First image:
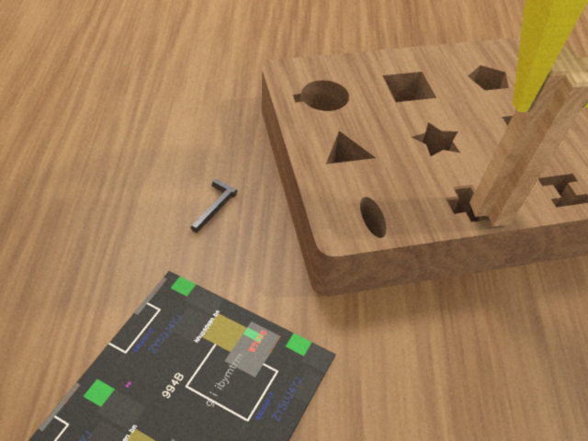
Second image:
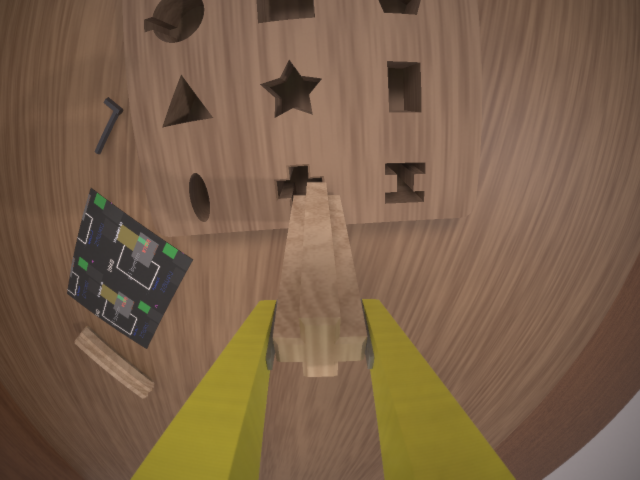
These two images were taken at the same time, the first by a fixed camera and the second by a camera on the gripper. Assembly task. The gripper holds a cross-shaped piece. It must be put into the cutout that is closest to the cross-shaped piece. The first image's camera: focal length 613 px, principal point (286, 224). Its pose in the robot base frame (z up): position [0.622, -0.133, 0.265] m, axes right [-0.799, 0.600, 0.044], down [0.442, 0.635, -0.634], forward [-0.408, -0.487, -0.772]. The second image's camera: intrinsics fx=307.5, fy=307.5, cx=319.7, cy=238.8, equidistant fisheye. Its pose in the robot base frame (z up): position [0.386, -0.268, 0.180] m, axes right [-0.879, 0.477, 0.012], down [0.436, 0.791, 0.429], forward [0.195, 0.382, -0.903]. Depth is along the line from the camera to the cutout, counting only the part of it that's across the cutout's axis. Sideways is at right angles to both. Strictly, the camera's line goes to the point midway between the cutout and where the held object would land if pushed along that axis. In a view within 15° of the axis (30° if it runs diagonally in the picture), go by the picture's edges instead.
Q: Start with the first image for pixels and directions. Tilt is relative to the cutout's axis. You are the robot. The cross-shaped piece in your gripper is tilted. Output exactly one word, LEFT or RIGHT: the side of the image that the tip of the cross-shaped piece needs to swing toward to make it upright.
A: RIGHT

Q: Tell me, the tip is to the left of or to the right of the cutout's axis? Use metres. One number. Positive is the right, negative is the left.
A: 0.0107

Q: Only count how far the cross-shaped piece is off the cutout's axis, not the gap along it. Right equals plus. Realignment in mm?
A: -10.7 mm

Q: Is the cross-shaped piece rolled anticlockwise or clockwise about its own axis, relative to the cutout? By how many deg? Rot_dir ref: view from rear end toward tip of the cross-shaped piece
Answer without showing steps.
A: clockwise, 3 degrees

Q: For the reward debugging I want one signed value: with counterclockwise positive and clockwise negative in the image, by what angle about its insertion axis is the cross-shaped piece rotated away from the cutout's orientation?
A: -3°

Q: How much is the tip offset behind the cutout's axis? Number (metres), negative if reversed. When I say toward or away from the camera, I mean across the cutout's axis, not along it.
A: -0.0005

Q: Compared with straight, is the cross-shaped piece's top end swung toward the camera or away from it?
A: The top end is swung toward the camera.

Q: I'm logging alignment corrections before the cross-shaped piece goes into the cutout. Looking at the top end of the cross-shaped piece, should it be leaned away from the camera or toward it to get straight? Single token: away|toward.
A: away

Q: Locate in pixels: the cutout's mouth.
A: (471, 203)

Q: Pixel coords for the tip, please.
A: (492, 208)

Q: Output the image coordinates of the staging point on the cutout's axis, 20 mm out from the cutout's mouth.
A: (482, 175)

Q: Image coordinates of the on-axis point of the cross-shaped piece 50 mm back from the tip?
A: (530, 140)

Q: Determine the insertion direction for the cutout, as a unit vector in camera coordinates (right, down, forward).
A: [-0.04, 0.63, 0.77]

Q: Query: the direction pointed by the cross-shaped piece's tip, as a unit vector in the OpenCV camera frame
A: [-0.06, 0.58, 0.81]

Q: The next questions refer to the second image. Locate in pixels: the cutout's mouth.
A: (299, 188)

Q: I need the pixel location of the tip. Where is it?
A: (316, 203)

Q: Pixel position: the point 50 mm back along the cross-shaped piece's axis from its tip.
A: (318, 258)

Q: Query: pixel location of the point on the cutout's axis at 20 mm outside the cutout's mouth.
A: (297, 201)

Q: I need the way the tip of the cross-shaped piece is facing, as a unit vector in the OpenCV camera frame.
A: [-0.02, -0.49, 0.87]

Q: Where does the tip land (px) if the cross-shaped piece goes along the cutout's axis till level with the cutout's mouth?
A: (316, 201)

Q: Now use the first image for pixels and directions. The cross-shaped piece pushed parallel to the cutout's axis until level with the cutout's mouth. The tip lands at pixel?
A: (491, 211)

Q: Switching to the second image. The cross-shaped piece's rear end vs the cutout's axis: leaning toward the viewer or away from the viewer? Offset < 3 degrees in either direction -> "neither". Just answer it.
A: away

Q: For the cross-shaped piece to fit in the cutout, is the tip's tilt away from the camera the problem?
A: No
